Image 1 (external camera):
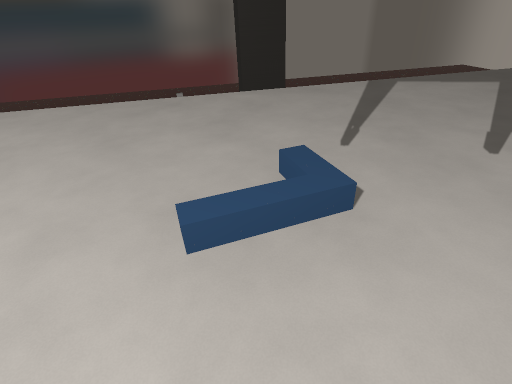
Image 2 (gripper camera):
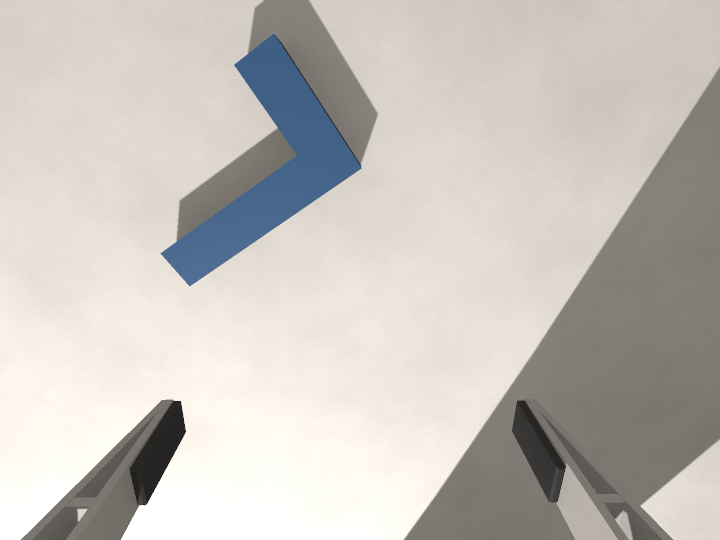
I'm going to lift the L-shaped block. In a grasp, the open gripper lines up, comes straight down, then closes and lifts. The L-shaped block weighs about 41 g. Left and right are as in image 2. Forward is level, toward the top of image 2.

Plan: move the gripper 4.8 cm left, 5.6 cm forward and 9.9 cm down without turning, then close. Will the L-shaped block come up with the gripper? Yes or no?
No

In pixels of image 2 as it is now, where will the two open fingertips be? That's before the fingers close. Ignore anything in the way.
[142, 154] and [333, 156]

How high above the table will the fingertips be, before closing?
0.9 cm

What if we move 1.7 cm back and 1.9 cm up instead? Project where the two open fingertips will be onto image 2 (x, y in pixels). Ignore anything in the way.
[162, 538] and [535, 535]

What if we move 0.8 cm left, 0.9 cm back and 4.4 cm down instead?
[211, 354] and [441, 354]

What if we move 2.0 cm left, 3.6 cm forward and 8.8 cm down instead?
[205, 204] and [400, 206]

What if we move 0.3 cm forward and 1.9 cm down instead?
[208, 362] and [490, 362]

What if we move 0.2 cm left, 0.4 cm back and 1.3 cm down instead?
[198, 396] and [488, 396]

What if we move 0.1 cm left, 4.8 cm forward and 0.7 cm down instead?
[161, 218] and [523, 221]

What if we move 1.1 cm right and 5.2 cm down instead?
[269, 320] and [490, 320]
